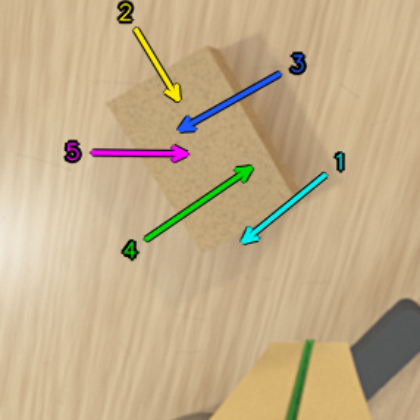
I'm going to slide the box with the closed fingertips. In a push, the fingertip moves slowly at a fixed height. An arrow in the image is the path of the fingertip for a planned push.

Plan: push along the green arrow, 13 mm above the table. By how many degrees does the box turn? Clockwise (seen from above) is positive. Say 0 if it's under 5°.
-42
